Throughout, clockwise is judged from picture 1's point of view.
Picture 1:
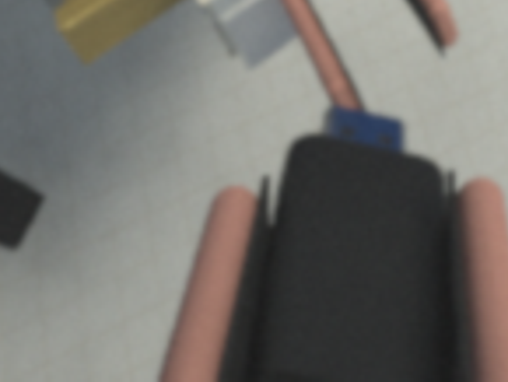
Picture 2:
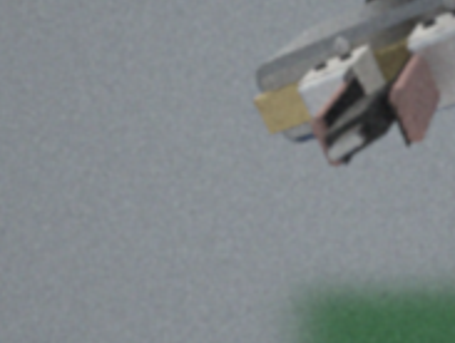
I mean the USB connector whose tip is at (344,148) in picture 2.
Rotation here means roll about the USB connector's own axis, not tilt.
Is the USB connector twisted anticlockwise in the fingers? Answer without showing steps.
No
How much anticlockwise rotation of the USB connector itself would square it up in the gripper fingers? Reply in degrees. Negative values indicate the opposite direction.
14
